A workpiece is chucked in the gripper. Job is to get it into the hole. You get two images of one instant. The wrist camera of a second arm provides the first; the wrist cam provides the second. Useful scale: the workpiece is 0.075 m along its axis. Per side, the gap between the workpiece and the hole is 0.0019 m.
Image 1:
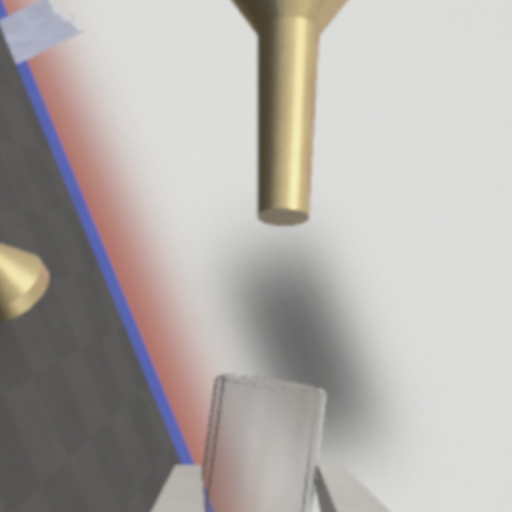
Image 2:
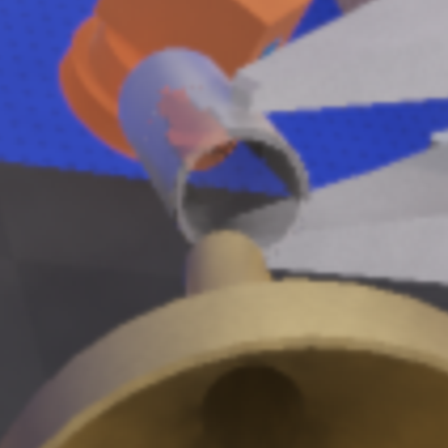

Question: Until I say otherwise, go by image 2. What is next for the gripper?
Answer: Tilt the workpiece's rear end 6 deg right and 4 deg up in the image, pivoting on its tip. Shift the workpiece 7 mm right. Then push it straight in.
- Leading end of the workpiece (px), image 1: (283, 217)
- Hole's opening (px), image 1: (270, 383)
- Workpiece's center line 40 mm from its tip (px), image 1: (289, 10)
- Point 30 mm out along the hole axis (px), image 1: (293, 200)
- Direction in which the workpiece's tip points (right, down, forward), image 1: [-0.07, 0.96, -0.28]
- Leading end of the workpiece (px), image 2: (225, 270)
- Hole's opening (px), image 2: (242, 197)
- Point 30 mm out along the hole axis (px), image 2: (294, 269)
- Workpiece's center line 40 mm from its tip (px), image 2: (257, 436)
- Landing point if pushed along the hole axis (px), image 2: (182, 200)
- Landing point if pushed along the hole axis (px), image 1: (261, 386)
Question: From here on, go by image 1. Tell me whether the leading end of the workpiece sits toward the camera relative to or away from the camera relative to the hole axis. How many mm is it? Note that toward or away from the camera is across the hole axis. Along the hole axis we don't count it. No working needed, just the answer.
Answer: Away, 7 mm
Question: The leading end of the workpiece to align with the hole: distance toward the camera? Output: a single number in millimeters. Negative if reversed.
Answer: 7
